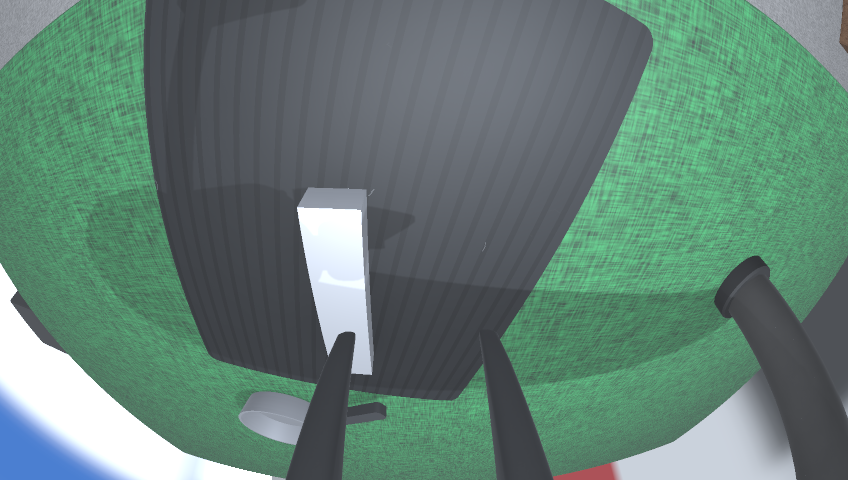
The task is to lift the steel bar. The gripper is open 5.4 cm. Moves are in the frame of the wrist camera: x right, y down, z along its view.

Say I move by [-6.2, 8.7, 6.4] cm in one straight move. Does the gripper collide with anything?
No
